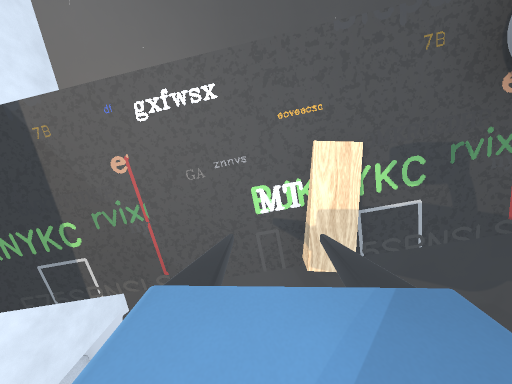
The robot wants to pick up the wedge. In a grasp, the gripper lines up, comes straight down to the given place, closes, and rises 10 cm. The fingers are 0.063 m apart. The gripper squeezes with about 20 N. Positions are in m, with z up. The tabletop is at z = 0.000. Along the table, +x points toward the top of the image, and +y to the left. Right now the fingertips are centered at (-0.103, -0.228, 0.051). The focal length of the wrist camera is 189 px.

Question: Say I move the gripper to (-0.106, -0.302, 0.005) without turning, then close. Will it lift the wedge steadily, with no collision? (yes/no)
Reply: no

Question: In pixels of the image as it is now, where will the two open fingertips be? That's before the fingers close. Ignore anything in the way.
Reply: (316, 218) and (383, 218)

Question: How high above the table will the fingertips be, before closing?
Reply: 0.005 m
